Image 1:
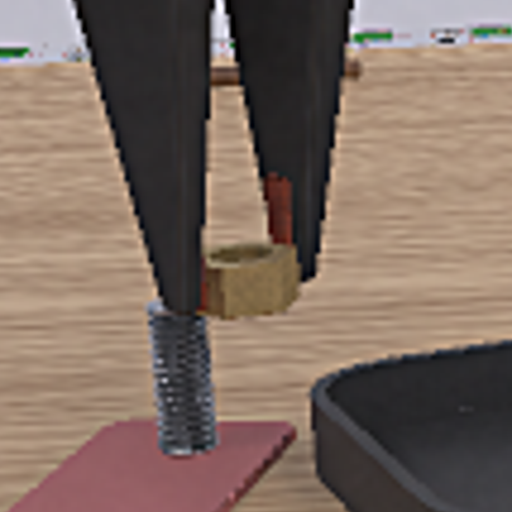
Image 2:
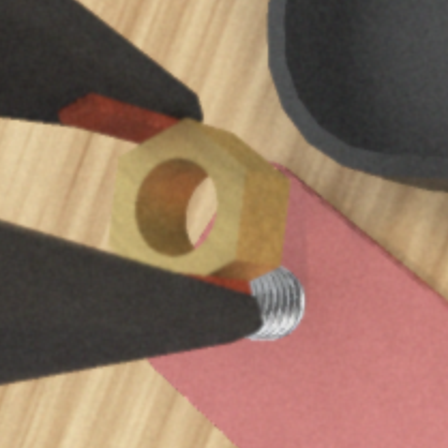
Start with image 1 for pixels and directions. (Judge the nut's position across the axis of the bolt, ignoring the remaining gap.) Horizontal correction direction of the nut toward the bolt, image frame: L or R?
L
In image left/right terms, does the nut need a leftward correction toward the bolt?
Yes
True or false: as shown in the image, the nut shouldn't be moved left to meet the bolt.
False
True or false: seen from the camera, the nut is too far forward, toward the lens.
True
